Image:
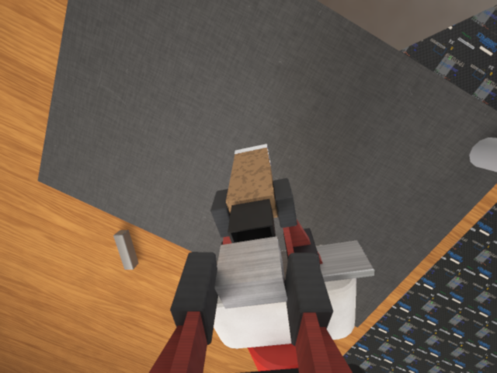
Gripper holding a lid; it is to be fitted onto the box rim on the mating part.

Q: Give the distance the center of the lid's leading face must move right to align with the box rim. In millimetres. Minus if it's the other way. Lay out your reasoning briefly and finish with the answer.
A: Leading end at (252, 252), box rim at (252, 237)
Gap along the axis ≈ 7.8 mm
Pushed straight on, it lands at (252, 237)
Its miss has a component of 0.1 px left
Scale that way ≈ 2.4 px/mm
Offset = 0.1 / 2.4 = 0.0 mm
=> 0.0
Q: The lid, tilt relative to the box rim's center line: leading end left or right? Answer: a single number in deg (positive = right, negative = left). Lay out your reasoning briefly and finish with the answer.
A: Leading end at (252, 252)
10 mm back along its center line: (252, 274)
If it were straight, that would be at (252, 274)
The difference has a component of 0.0 px right
At about 2.89 px/mm, that's 0.0 / 2.89 = 0.0 mm
Its back end leans asin(0.0 / 10) = 0° that way
=> 0
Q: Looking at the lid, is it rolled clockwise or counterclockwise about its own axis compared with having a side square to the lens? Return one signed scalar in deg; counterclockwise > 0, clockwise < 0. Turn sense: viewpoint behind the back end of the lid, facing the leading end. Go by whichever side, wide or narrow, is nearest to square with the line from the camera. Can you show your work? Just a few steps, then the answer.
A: Across its leading end, its midline runs from (225, 255) to (279, 248)
Square to the camera, that would run from (224, 251) to (280, 252)
So it's rolled about 13° counterclockwise
=> 13
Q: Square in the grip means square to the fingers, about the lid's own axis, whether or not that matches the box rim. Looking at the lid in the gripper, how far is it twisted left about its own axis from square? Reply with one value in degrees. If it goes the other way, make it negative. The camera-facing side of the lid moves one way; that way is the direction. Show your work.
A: Across its leading end, its midline runs from (225, 255) to (279, 248)
Square in the fingers, that would run from (224, 251) to (280, 252)
So it's rolled about 13° left
=> 13
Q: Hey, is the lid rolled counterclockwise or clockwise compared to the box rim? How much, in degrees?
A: 0 degrees
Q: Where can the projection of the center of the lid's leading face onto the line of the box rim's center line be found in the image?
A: (252, 252)
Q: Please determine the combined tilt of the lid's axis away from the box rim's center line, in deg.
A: 0 degrees
